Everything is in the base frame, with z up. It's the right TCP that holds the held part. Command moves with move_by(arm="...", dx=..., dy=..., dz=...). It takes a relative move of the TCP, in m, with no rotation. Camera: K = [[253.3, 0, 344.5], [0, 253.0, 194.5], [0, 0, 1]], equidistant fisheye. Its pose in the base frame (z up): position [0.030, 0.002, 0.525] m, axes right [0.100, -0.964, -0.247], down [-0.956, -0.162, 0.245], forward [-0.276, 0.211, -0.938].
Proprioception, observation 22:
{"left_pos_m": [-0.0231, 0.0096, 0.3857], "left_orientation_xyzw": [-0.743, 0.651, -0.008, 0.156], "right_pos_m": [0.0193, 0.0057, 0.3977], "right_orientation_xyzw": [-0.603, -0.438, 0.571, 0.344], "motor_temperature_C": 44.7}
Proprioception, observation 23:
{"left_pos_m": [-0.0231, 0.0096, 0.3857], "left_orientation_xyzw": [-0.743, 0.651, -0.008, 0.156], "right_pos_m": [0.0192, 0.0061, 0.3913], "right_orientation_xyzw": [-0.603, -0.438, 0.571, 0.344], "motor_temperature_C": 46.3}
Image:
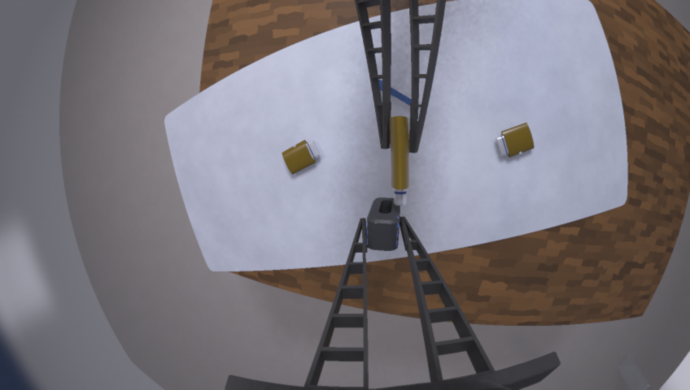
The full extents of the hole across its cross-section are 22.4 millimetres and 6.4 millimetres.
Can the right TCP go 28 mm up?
move_by(arm="right", dx=0.0000, dy=0.0000, dz=0.0280)
